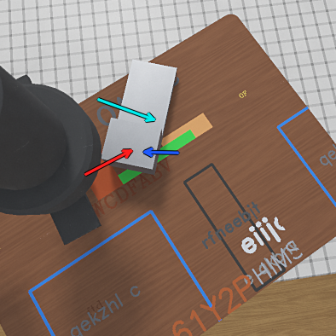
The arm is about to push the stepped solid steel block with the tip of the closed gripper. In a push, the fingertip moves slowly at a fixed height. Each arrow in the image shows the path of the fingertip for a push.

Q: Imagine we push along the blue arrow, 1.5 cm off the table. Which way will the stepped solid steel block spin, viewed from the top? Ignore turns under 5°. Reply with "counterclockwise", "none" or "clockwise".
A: clockwise
